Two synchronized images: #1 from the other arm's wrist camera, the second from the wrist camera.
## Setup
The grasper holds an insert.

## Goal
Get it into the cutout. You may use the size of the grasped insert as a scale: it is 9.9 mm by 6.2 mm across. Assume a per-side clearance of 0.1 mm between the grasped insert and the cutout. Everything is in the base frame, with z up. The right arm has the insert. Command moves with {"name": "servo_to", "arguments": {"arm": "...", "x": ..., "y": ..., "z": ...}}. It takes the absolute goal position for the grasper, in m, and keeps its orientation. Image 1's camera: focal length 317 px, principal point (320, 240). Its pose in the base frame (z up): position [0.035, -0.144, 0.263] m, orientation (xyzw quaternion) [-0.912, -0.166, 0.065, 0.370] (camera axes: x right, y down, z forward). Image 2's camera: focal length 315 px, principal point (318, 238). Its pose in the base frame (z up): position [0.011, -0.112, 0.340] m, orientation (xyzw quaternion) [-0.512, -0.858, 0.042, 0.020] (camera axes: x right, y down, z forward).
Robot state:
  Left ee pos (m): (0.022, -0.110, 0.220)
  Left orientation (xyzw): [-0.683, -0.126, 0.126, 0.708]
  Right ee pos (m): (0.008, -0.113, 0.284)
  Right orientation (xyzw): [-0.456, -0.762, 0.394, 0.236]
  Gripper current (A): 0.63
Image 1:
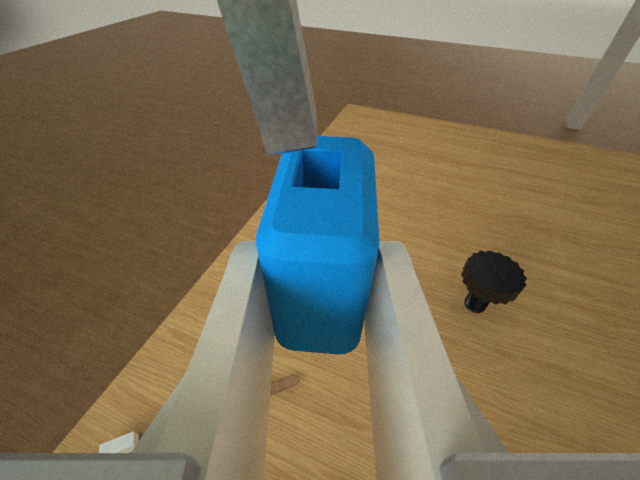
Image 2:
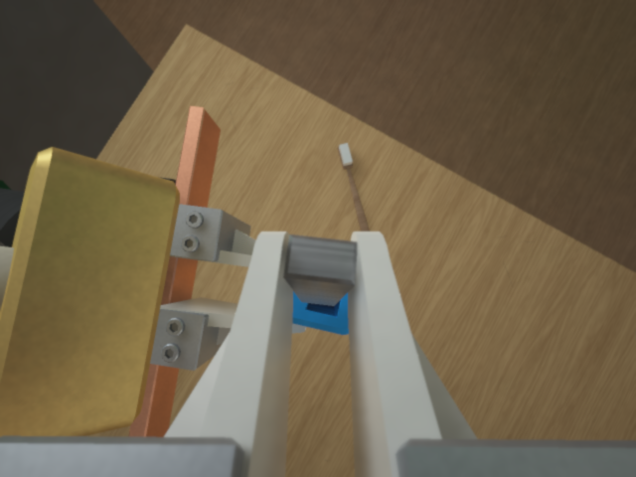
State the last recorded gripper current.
0.63 A
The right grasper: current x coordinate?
0.008
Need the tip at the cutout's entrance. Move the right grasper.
{"name": "servo_to", "arguments": {"arm": "right", "x": 0.010, "y": -0.110, "z": 0.278}}
